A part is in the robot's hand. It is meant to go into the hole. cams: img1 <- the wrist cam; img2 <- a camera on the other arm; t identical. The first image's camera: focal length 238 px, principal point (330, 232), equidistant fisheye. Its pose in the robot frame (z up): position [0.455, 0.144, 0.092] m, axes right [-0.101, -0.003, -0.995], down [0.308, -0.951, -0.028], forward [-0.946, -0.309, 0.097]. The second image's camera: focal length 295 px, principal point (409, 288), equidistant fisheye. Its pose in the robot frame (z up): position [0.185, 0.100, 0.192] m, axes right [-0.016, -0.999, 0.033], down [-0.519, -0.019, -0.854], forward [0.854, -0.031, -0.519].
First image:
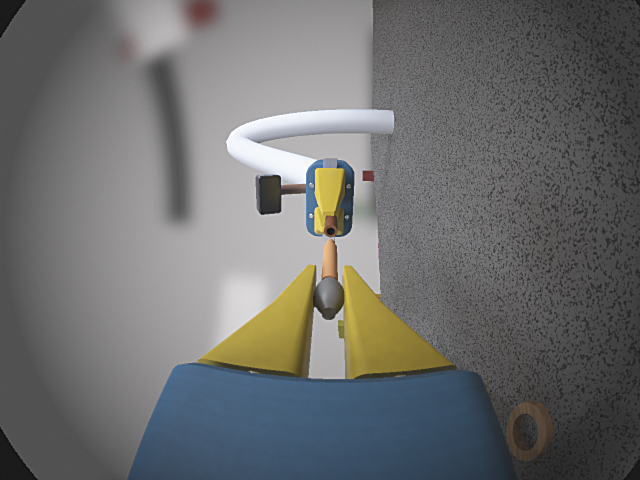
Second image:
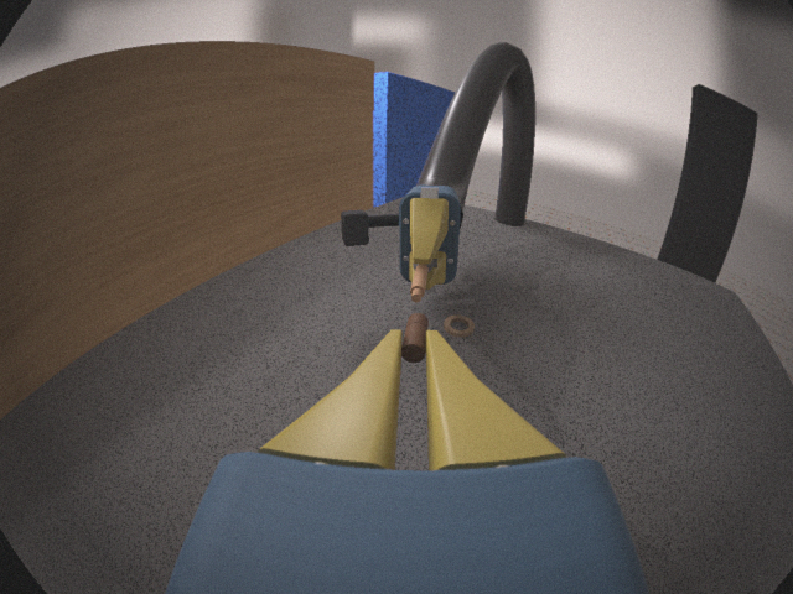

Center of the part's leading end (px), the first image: (330, 242)
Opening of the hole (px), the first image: (330, 231)
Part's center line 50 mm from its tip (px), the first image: (329, 294)
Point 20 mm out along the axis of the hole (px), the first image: (330, 244)
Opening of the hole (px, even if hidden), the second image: (418, 321)
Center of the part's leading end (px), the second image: (416, 298)
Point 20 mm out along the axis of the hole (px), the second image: (421, 301)
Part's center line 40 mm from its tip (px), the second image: (421, 269)
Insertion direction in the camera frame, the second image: [-0.11, 0.43, -0.89]
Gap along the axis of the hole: 23.0 mm
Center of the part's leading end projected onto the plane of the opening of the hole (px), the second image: (411, 321)
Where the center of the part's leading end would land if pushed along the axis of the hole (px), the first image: (330, 227)
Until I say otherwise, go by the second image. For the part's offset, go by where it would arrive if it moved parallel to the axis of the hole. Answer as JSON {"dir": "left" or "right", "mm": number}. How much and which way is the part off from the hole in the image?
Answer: {"dir": "left", "mm": 3.1}
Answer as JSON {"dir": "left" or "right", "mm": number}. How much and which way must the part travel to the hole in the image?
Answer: {"dir": "right", "mm": 3.1}
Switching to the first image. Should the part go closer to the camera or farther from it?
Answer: Farther
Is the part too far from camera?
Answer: No
